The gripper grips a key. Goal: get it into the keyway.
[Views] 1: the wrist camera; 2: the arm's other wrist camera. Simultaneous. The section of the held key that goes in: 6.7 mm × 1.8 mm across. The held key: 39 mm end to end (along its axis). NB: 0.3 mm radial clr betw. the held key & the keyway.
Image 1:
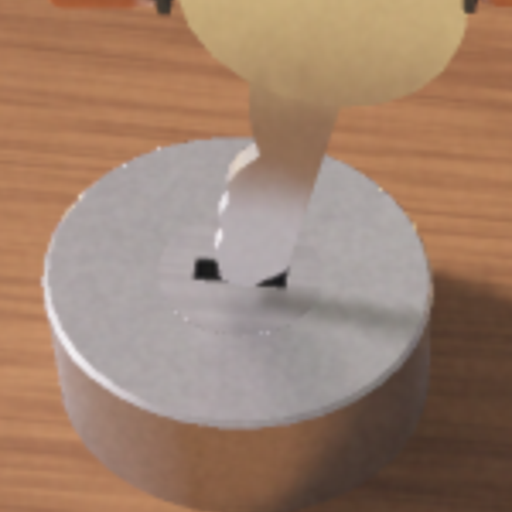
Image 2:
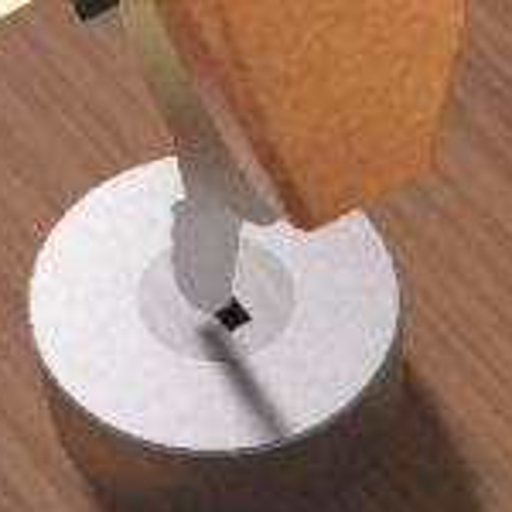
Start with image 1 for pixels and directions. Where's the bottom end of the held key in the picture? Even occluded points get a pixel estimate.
(236, 275)
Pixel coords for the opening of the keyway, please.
(241, 273)
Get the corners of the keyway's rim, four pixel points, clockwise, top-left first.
(196, 257), (289, 266), (286, 288), (192, 280)
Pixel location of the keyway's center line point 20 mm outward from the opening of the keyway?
(229, 78)
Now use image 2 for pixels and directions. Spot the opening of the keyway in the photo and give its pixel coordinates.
(216, 296)
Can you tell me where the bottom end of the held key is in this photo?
(194, 292)
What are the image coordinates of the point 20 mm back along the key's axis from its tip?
(208, 161)
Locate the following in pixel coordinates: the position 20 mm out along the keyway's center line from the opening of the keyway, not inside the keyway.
(195, 120)
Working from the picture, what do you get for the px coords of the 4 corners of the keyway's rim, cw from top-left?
(178, 273), (202, 260), (254, 319), (229, 333)
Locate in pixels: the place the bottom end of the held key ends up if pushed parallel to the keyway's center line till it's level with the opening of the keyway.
(196, 306)
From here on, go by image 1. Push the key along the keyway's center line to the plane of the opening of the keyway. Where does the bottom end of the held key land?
(237, 291)
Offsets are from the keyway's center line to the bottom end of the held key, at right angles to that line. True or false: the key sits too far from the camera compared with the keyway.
False
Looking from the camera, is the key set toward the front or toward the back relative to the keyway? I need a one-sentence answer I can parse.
It is set toward the front.
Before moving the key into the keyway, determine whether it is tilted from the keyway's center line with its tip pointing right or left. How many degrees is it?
Left, 13°
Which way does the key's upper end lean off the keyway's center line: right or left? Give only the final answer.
Right
